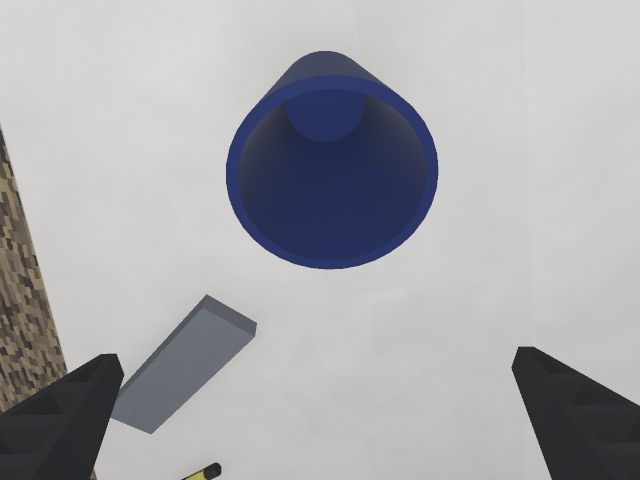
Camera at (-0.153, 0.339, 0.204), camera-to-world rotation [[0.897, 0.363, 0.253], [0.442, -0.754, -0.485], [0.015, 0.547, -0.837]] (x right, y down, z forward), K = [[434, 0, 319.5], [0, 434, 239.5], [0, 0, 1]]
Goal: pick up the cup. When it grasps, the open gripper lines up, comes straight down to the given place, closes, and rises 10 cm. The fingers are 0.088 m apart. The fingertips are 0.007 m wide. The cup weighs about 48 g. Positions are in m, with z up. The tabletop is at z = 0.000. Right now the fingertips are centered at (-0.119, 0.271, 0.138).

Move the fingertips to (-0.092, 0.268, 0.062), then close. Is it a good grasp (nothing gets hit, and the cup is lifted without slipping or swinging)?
No.

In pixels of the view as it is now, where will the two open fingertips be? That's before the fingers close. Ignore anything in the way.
(261, 236) and (487, 233)

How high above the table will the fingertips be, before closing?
0.062 m
